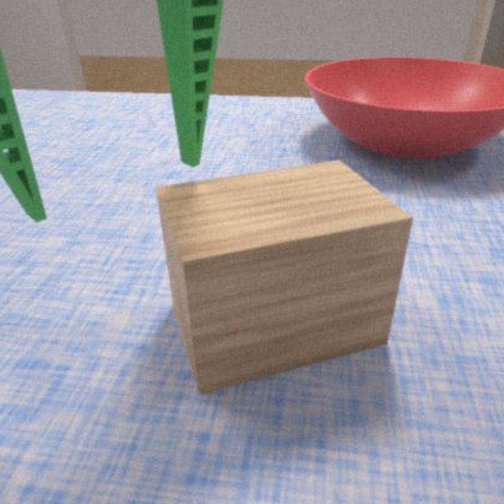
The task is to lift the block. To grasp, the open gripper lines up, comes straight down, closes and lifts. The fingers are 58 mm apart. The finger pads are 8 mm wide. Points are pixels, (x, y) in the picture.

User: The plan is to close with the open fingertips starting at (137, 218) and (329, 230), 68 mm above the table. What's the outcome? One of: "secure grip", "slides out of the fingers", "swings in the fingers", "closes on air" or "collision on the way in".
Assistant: closes on air
